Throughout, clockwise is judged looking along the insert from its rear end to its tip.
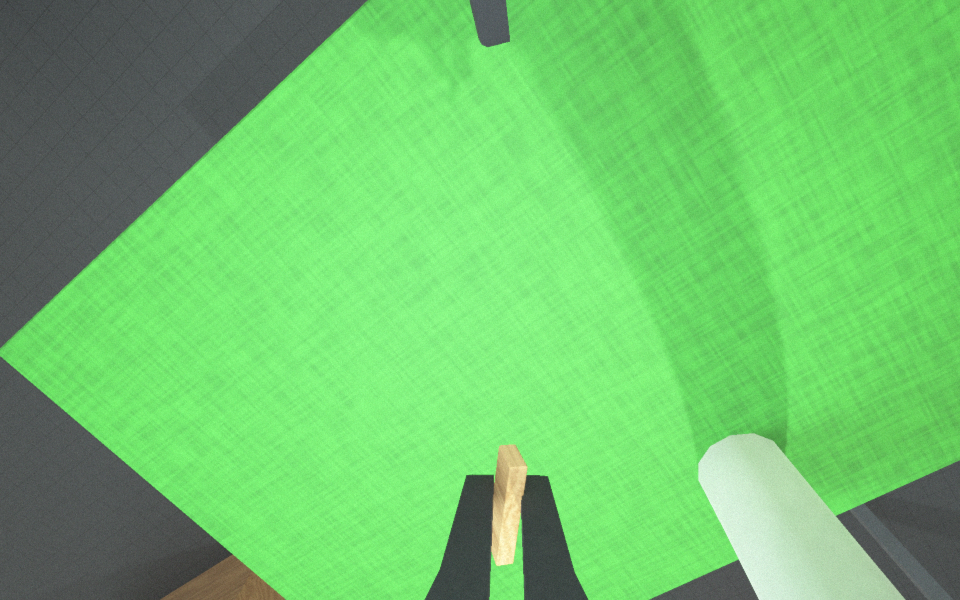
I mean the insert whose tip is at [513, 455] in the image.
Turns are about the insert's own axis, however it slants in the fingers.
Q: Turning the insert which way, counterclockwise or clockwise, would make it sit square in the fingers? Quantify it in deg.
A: 17 degrees counterclockwise
